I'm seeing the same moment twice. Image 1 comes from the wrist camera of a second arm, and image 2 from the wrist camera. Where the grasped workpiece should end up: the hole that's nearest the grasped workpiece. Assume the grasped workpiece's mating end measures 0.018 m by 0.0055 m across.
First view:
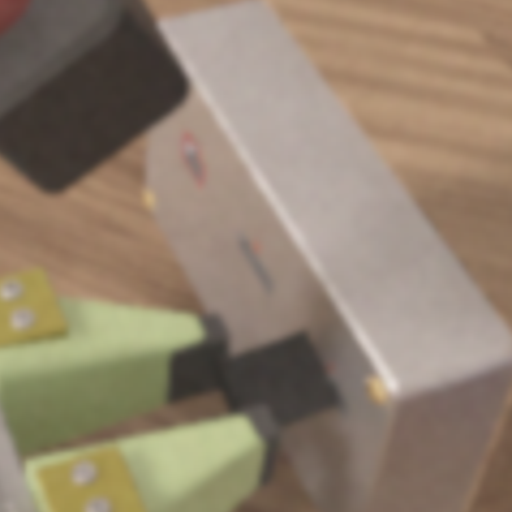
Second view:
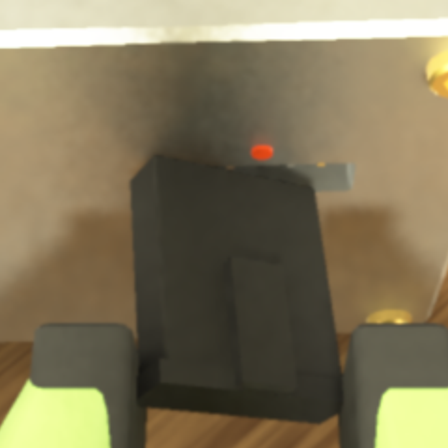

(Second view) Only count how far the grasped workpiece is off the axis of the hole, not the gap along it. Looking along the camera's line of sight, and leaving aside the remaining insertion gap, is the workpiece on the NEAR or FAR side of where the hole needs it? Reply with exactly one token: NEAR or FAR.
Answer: NEAR
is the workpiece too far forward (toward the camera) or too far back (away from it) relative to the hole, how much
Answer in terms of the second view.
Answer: too far forward, 1.2 mm
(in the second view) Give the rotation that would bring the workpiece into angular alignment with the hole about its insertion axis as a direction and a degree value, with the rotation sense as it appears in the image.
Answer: anticlockwise 30 deg
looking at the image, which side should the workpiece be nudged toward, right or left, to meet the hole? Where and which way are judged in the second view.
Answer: right
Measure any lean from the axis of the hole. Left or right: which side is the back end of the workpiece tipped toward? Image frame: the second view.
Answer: Right
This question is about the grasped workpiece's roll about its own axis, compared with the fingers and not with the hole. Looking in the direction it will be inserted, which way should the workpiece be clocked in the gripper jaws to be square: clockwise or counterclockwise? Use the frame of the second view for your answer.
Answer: Counterclockwise
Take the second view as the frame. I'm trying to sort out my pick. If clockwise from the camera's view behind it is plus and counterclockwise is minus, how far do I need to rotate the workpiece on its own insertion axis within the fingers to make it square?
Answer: -30°
